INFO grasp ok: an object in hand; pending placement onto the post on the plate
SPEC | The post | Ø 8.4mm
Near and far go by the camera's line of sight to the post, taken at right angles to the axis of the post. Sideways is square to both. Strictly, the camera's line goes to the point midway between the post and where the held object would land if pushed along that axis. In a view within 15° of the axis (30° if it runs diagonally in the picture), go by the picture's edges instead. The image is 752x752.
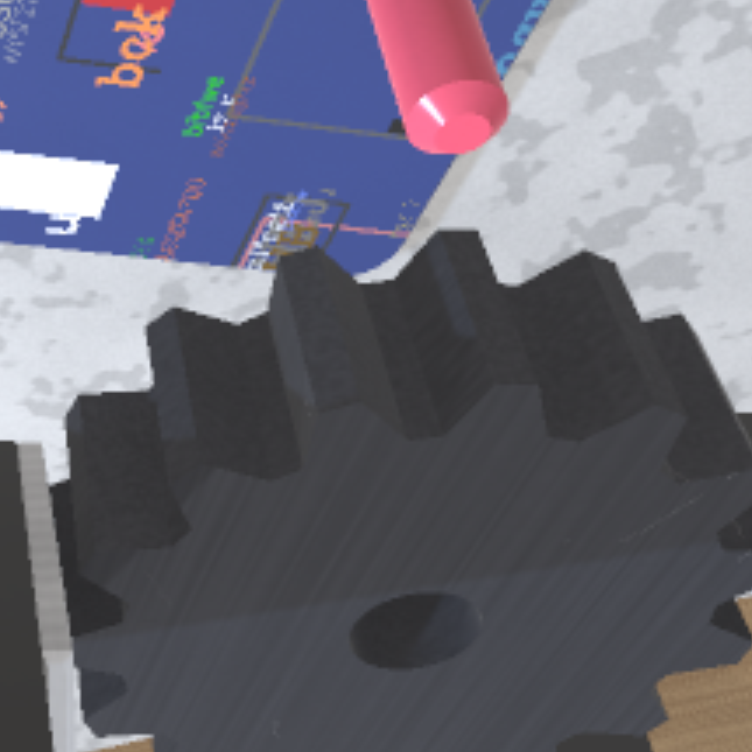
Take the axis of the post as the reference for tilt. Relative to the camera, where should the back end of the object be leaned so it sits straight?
Away from the camera

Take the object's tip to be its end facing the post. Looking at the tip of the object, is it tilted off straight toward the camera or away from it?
Away

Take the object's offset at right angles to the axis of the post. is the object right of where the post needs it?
no

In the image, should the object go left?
No

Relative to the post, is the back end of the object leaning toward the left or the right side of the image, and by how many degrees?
Toward the right side, 2.0 degrees
